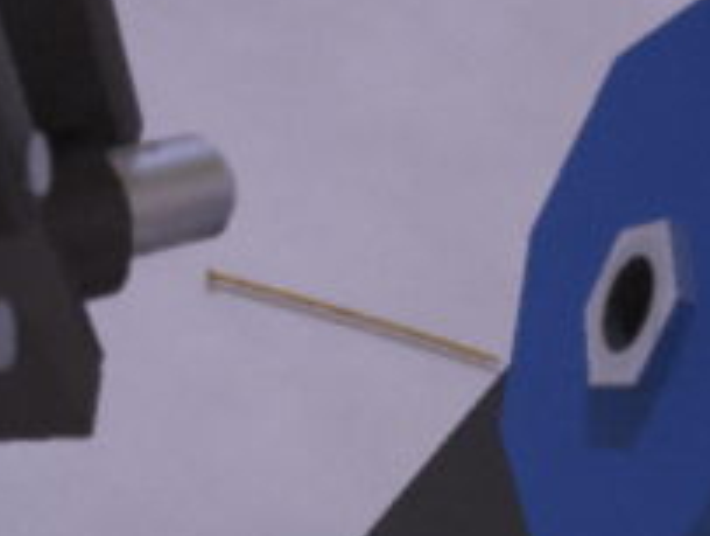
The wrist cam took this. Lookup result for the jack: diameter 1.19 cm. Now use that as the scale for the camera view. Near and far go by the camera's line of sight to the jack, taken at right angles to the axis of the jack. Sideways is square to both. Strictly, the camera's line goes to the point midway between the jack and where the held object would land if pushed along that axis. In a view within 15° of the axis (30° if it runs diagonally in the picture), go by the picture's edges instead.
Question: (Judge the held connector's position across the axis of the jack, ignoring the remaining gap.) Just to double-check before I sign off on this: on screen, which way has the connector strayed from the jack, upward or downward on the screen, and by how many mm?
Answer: Upward, 1 mm

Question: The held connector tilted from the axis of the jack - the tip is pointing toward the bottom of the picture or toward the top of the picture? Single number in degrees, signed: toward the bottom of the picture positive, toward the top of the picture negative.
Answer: -23

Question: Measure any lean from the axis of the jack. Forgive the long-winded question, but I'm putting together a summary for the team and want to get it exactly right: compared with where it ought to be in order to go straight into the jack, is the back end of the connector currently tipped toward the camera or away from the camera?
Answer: Toward

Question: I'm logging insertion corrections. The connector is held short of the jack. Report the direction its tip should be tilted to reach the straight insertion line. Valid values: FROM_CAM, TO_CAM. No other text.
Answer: TO_CAM

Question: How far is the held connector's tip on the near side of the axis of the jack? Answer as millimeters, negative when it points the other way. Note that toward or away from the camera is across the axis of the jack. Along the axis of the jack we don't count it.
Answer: 0

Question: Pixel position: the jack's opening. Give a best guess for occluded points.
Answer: x=628, y=303

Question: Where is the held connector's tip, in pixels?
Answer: x=215, y=182

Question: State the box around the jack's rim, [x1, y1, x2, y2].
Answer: [602, 254, 655, 353]

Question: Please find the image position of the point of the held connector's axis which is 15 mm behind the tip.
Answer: x=80, y=215

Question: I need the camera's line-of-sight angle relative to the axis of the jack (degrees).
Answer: 65 degrees

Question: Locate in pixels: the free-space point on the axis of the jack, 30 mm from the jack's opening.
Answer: x=372, y=227

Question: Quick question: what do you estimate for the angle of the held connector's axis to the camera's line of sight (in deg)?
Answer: 61 degrees

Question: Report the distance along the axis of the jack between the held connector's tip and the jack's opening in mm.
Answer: 47 mm

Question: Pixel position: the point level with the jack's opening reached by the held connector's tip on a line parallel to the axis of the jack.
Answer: x=631, y=297

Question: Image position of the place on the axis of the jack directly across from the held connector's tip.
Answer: x=213, y=190
